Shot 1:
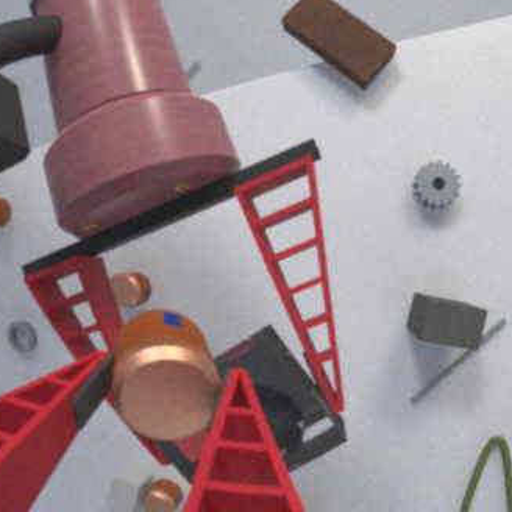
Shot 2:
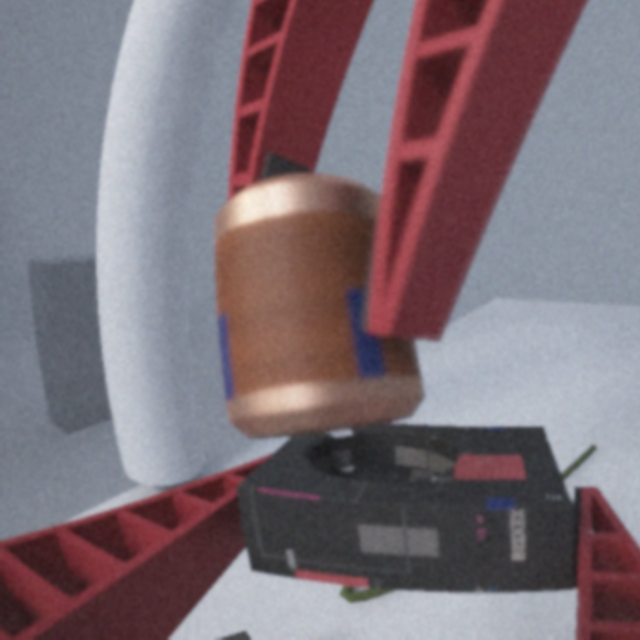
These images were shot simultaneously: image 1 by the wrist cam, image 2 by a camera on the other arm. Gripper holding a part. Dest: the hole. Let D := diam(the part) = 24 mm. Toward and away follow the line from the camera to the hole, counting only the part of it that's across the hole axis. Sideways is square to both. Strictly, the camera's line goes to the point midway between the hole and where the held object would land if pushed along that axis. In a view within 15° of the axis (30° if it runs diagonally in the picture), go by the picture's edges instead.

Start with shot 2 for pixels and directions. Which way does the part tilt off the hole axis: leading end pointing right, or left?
right
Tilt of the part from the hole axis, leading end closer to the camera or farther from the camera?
closer
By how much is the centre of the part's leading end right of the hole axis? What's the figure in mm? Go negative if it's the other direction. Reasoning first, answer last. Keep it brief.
Leading end at (331, 429), hole at (382, 451)
Gap along the axis ≈ 16.2 mm
Pushed straight in, it lands at (343, 548)
Its miss has a component of 46.6 px left
Scale that way ≈ 6.31 px/mm
Offset = 46.6 / 6.31 = 7.4 mm
Answer: -7.4
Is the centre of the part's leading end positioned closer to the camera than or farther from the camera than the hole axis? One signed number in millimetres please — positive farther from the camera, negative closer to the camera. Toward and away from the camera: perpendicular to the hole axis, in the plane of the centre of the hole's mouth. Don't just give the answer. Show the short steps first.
Shot 2: leading end at (331, 429), hole at (382, 451)
Shot 1: leading end at (161, 348), hole at (256, 428)
Let g be the gap along the axis, d the offset away from shot 2's camera, and s the offset to the right in shot 2
s ≈ -7.4 mm
In shot 2 it looks 2.6 mm out along the axis: 0.94 g + 0.34 d + 0.01 s = 2.6
In shot 1 it looks -28.9 mm across the axis (right is positive): 0.88 d - 0.48 s = -28.9
Solving: g = 16.2 mm, d = -36.9 mm
Answer: -36.9
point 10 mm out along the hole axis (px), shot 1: (252, 443)
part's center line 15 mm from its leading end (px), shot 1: (164, 373)
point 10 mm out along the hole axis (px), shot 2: (380, 401)
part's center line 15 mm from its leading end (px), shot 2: (312, 306)
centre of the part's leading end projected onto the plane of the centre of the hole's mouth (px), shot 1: (178, 332)
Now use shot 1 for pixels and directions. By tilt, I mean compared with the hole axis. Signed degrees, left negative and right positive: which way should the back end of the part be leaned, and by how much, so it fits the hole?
-21°
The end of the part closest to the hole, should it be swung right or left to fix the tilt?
It should be swung right.
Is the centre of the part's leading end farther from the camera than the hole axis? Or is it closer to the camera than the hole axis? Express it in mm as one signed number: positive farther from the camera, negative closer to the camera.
-16.7
